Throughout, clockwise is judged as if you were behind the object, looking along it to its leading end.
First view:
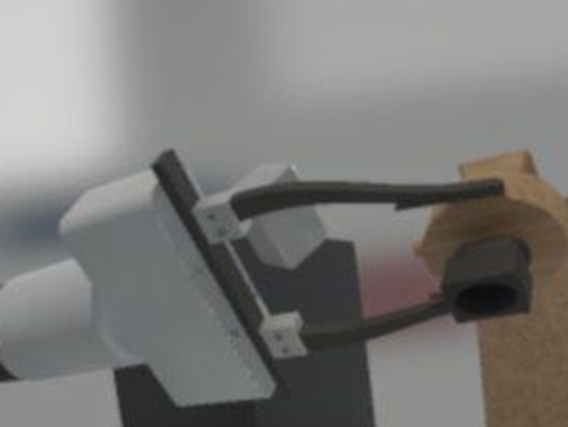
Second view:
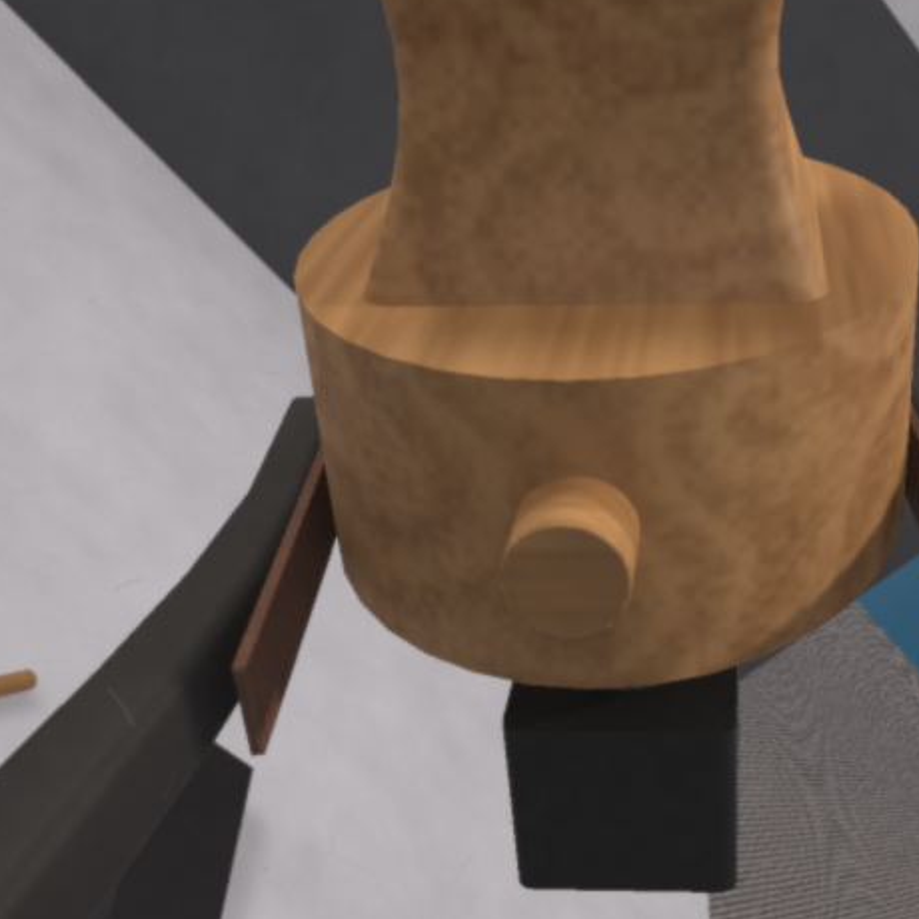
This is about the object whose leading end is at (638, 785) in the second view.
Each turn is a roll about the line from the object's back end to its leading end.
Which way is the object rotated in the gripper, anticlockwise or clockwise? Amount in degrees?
6° clockwise
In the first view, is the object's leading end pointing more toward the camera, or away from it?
toward
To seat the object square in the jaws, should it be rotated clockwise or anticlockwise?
anticlockwise
